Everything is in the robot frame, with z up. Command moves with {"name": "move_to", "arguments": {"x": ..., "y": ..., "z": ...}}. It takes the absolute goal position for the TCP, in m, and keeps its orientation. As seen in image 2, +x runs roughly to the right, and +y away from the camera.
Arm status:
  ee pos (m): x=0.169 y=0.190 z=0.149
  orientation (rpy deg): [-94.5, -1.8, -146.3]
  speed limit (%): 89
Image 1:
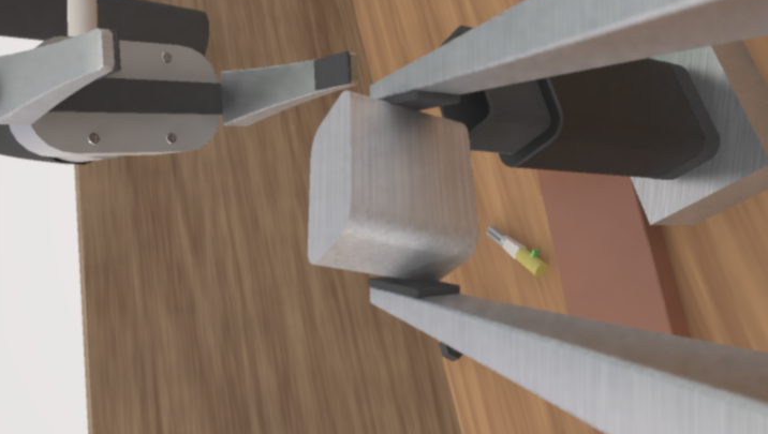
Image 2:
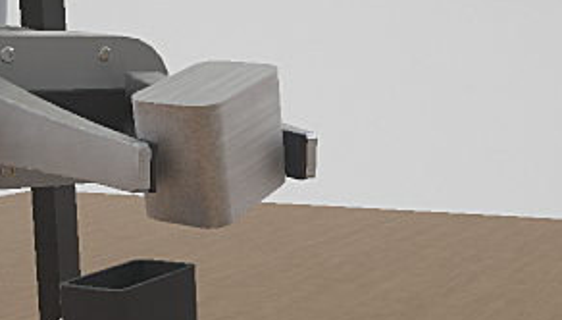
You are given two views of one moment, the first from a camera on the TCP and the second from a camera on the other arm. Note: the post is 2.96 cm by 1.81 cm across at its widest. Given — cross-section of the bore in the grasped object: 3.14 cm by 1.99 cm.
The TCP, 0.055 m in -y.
{"name": "move_to", "arguments": {"x": 0.169, "y": 0.135, "z": 0.149}}
